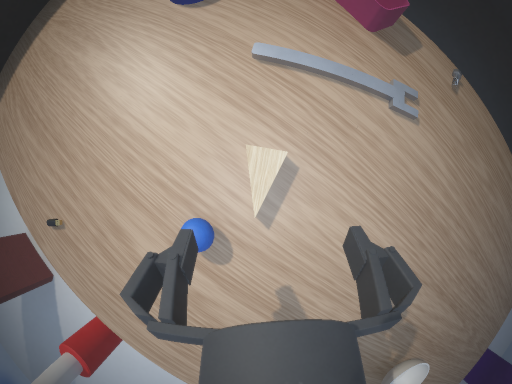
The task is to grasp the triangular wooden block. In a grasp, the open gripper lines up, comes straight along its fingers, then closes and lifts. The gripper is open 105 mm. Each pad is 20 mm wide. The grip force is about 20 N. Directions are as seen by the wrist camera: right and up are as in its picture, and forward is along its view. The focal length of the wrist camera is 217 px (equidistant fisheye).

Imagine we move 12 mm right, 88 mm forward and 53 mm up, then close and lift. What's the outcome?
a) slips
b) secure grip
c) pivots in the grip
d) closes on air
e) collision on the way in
b
